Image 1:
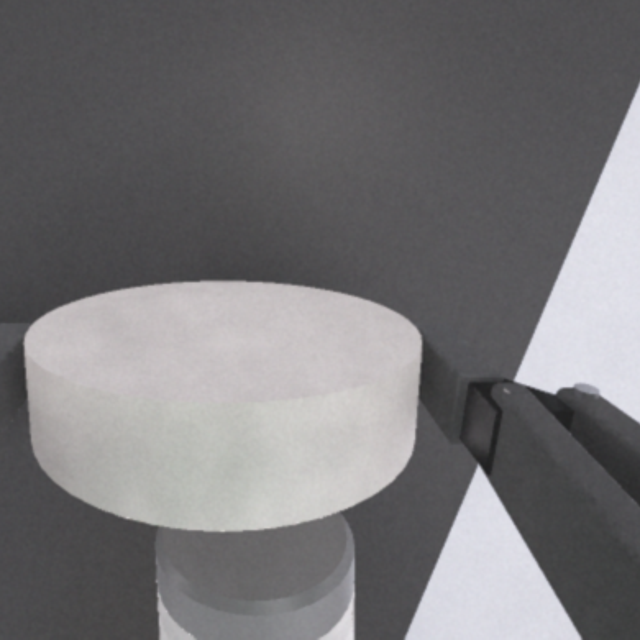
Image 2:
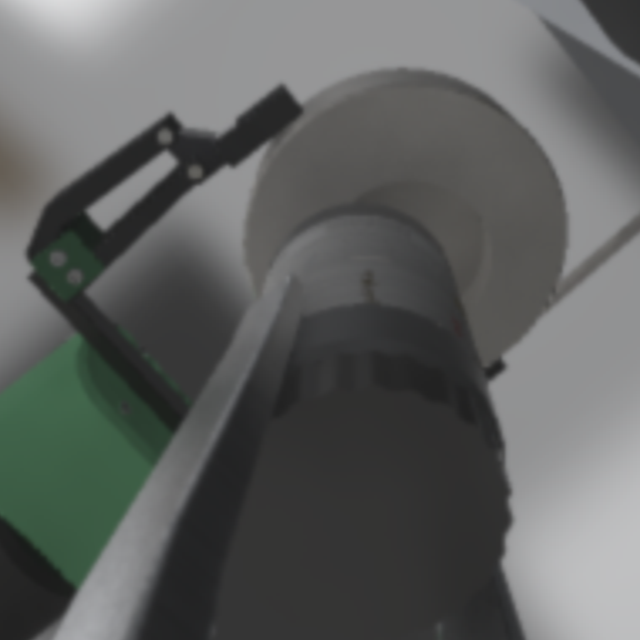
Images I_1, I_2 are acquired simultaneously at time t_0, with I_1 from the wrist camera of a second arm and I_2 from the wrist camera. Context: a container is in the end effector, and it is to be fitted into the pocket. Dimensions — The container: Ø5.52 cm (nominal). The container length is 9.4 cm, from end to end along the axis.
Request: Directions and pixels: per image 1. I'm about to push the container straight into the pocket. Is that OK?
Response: Not yet. Shift the container 13.8 mm left and 11.4 mm away from the camera. Then guide it straight in.
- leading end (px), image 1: [253, 526]
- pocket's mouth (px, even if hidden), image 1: [205, 414]
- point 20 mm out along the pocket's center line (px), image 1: [206, 476]
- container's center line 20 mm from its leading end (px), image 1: [254, 589]
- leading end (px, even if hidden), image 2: [359, 289]
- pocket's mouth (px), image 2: [408, 261]
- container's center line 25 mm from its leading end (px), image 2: [361, 330]
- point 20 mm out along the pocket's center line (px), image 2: [415, 288]
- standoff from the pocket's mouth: 28.2 mm
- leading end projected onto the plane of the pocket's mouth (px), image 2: [355, 251]
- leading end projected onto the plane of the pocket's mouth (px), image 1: [254, 434]

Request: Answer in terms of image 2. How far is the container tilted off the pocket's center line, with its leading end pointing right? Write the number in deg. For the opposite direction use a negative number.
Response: 2

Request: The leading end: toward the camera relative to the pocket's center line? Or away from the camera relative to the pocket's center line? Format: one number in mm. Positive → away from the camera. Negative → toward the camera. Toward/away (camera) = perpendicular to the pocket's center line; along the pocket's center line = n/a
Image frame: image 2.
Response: -7.2

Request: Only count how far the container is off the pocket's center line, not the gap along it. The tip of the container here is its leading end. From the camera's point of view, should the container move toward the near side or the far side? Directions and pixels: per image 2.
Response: Toward the far side.
